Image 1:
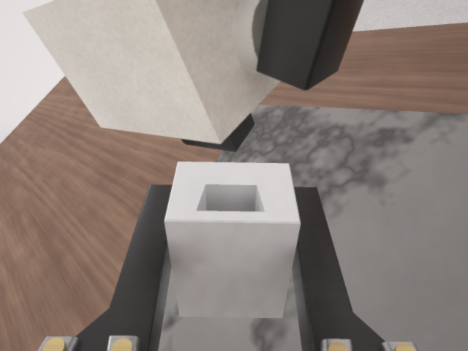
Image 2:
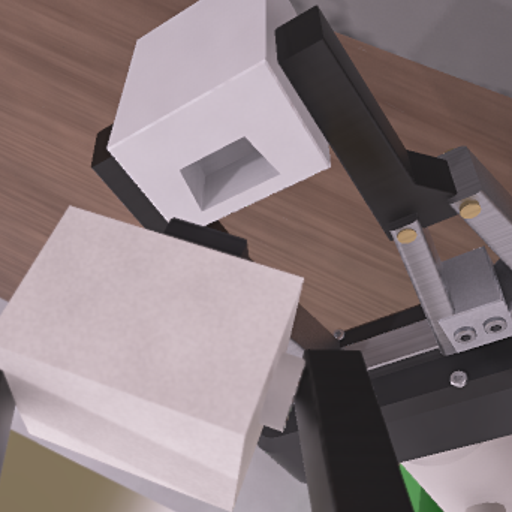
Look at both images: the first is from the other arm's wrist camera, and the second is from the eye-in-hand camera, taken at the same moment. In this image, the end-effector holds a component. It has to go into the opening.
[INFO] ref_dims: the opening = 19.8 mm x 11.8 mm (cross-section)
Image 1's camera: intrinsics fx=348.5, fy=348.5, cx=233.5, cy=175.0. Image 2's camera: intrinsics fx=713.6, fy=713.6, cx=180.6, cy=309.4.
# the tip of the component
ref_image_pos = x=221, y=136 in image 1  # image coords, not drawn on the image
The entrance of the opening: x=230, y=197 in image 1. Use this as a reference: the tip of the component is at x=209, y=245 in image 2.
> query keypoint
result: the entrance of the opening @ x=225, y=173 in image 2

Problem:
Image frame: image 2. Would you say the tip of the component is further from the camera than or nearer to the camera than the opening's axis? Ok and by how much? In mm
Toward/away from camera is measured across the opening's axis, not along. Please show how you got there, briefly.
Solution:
Image 2: tip at x=209, y=245, opening at x=225, y=173
Image 1: tip at x=221, y=136, opening at x=230, y=197
Let g be the gap along the axis, d the offset away from image 2's camera, and s the offset to the right in image 2
s ≈ -2.2 mm
In image 2 it looks 13.7 mm out along the axis: 0.57 g + 0.82 d + 0.01 s = 13.7
In image 1 it looks 16.0 mm out along the axis: 0.74 g - 0.55 d - 0.4 s = 16.0
Solving: g = 21.7 mm, d = 1.7 mm
So: 1.7 mm further

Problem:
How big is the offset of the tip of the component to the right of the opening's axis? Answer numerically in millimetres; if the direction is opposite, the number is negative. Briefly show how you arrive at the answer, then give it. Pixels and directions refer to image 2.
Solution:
Tip at x=209, y=245, opening at x=225, y=173
Gap along the axis ≈ 21.6 mm
Pushed straight in, it lands at x=215, y=179
Its miss has a component of 10.2 px to the left
Scale that way ≈ 4.68 px/mm
Offset = 10.2 / 4.68 = 2.2 mm
So: -2.2

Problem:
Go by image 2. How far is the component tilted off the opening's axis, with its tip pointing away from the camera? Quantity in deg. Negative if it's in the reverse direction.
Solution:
-12

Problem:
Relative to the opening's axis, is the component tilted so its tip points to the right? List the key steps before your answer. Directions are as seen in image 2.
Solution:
Tip at x=209, y=245
30 mm back along its center line: x=148, y=373
If it were straight, that would be at x=199, y=363
The difference has a component of 51.1 px to the left
At about 5.92 px/mm, that's 51.1 / 5.92 = 8.6 mm
Its rear end leans asin(8.6 / 30) = 17° that way, so its tip points to the right
So: yes

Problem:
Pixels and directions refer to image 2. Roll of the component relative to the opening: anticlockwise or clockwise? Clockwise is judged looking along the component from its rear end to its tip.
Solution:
clockwise

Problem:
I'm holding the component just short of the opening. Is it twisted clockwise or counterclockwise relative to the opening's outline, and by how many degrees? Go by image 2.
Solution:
Clockwise, 36 degrees.
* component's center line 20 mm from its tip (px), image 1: x=189, y=65
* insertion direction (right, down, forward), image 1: [-0.01, 0.78, 0.63]
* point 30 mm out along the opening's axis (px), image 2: x=219, y=269
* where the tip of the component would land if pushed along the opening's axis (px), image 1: x=221, y=197

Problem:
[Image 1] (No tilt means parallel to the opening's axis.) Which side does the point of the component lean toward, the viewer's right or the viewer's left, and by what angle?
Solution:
The viewer's right, 20°

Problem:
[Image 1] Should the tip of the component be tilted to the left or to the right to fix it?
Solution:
The tip should be tilted to the left.
